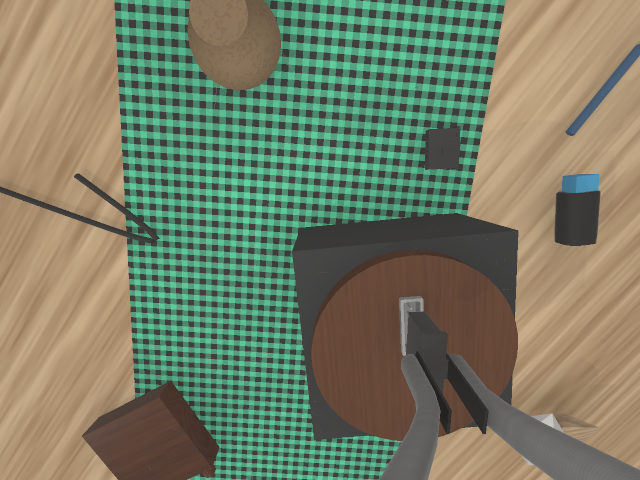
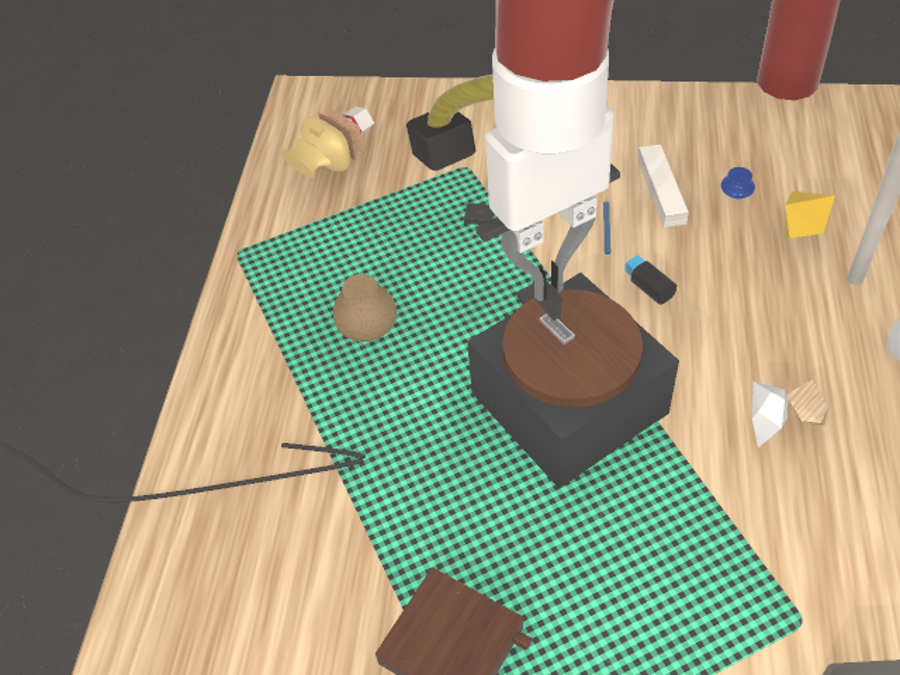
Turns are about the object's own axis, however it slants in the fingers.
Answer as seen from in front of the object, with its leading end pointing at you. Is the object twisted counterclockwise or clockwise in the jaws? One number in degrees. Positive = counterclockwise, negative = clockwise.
0
